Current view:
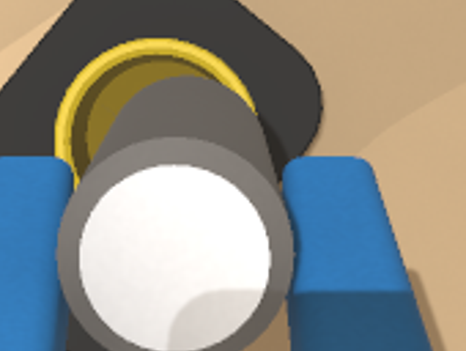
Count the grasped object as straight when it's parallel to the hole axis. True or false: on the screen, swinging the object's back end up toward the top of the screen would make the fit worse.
False

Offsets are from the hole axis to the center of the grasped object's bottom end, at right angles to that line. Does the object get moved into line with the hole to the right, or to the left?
left

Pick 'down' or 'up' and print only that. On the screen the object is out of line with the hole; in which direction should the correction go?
up

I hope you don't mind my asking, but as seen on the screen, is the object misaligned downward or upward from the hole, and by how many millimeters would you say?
Downward, 1 mm

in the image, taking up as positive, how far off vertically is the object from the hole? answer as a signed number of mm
-1 mm
